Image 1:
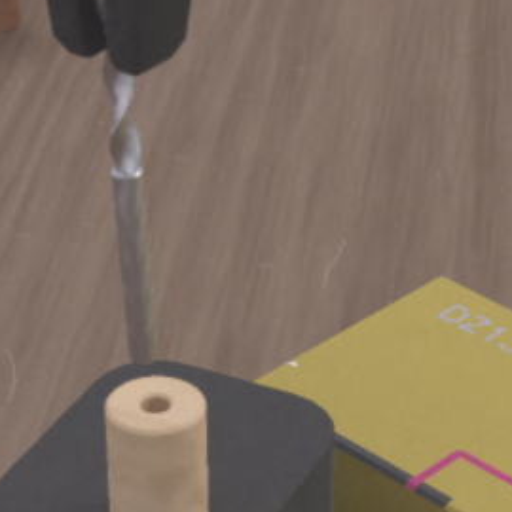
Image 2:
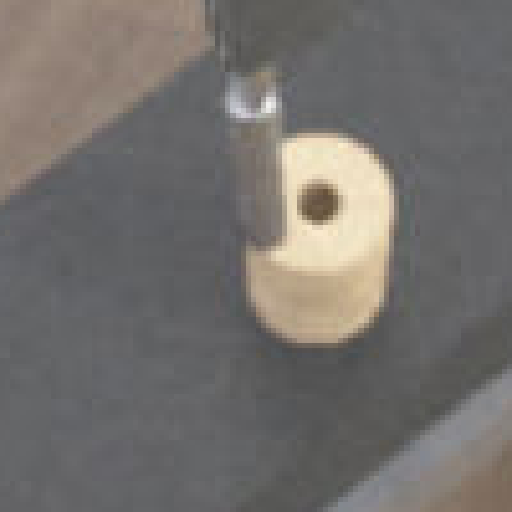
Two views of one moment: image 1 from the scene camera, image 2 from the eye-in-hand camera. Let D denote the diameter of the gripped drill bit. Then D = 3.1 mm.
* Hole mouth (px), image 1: (155, 402)
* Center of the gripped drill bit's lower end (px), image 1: (144, 358)
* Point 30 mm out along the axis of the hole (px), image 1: (146, 162)
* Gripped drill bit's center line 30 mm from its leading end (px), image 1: (120, 97)
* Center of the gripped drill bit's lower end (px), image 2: (266, 233)
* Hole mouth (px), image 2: (318, 201)
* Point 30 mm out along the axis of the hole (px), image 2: (322, 30)
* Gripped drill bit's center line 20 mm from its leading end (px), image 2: (253, 109)
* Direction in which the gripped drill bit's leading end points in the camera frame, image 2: [0.04, 0.31, 0.95]
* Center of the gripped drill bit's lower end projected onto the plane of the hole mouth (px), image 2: (267, 286)
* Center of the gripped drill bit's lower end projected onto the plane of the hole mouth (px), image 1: (147, 443)

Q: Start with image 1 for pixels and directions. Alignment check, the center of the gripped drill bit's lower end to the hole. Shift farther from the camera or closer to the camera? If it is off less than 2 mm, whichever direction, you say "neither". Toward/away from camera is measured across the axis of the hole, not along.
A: Farther

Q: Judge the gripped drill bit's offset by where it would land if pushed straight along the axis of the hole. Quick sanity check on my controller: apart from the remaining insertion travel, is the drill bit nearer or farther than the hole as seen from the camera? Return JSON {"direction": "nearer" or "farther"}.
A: {"direction": "nearer"}

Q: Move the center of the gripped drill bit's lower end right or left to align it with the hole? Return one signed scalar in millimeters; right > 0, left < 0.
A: 1.0

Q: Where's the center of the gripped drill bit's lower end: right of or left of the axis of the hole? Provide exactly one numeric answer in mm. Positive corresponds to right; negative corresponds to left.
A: -1.0

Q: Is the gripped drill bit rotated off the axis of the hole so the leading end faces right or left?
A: Right

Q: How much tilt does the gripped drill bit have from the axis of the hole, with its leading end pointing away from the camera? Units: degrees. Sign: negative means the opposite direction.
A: -1

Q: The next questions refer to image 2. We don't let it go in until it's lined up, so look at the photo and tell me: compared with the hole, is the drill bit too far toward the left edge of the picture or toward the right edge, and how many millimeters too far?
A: Toward the left edge, 3.7 mm

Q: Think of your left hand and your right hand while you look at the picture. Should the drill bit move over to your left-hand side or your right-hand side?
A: It should move over to the right-hand side.
